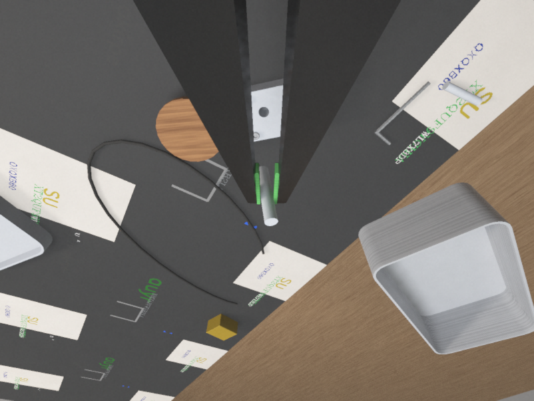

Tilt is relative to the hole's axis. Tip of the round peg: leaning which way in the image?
Left
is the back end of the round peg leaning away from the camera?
yes
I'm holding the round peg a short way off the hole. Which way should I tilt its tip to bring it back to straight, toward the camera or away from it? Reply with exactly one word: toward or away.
away
